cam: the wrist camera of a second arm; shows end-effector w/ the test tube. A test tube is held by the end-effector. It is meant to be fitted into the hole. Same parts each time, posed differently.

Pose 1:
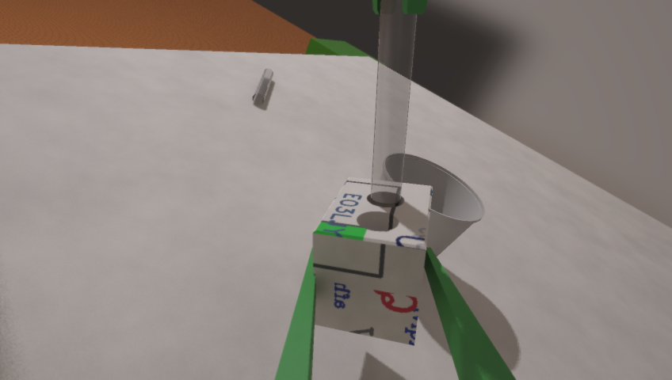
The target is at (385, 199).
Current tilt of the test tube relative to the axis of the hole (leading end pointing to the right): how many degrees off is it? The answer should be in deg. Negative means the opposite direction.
0
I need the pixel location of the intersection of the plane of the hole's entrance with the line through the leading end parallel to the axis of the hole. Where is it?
(385, 199)
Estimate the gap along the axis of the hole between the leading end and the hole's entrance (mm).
0.1 mm

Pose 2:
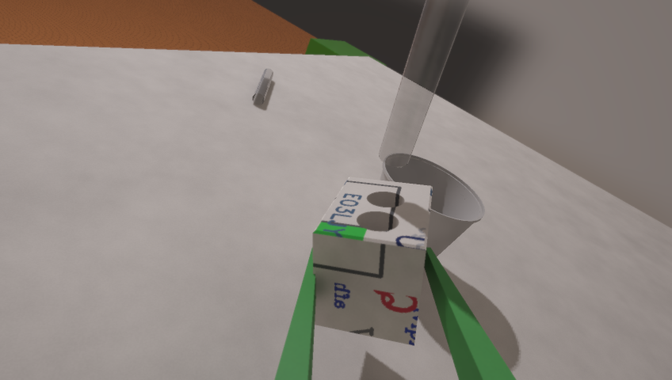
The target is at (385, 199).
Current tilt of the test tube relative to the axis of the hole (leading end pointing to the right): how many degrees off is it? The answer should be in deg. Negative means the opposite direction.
-12
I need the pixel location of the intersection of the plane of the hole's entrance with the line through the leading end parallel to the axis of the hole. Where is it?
(390, 197)
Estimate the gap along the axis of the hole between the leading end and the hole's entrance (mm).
18.4 mm

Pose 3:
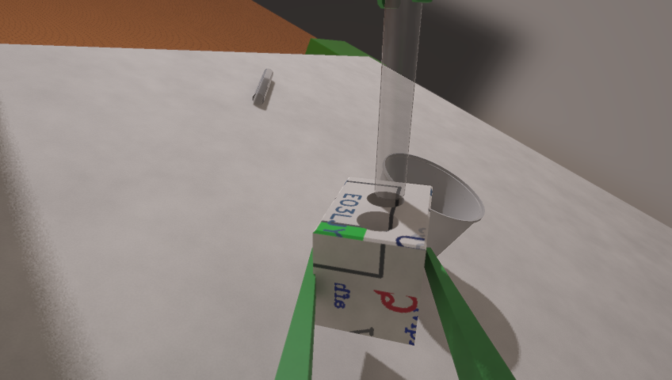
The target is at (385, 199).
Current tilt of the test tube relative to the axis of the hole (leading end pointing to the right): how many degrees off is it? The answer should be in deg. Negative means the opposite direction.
0
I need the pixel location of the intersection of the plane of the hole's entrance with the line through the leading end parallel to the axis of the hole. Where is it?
(388, 200)
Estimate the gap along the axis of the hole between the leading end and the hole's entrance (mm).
2.9 mm

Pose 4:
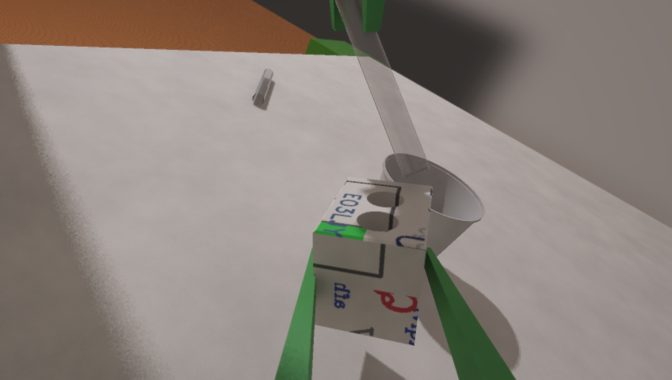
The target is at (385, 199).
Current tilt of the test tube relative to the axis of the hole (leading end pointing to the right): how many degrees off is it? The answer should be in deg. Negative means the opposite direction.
26
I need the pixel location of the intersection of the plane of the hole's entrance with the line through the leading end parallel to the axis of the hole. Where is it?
(415, 184)
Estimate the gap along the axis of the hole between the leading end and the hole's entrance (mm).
5.7 mm

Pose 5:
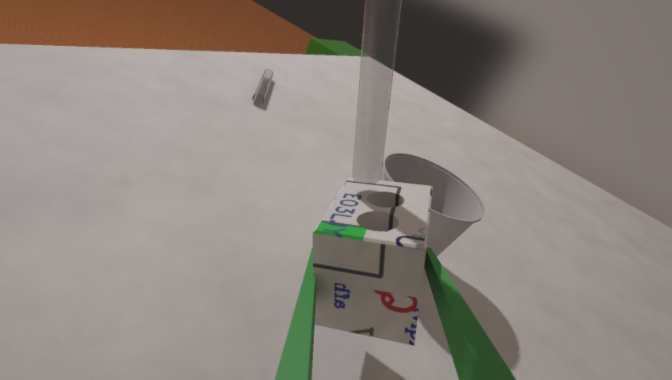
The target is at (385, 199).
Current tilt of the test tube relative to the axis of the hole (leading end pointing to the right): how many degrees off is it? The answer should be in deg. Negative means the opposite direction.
-3
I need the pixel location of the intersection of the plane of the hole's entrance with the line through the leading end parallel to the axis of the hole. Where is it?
(365, 192)
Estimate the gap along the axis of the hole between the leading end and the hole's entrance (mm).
6.9 mm
